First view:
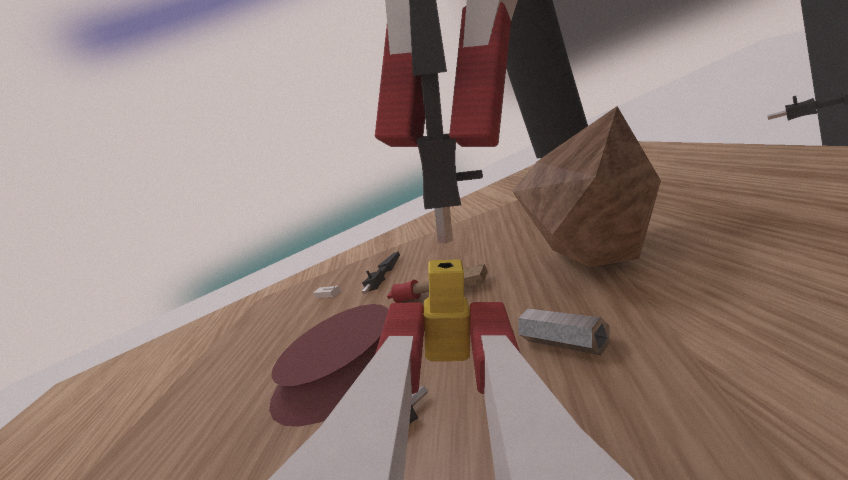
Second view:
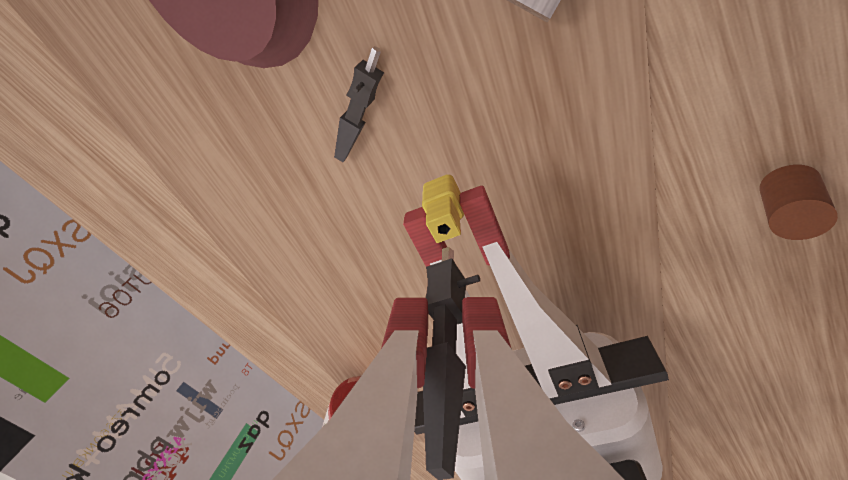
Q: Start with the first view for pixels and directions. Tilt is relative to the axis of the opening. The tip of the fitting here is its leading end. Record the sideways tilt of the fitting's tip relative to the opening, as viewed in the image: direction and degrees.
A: Right, 4°

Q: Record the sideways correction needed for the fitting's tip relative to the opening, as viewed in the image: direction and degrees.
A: Left, 4°

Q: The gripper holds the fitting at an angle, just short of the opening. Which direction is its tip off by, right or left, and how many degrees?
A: Right, 4 degrees

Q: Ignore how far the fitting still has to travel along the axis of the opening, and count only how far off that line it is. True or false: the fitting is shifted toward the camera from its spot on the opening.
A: True

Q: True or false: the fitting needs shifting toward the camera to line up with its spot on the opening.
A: False

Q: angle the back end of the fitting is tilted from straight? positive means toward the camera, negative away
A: +4°
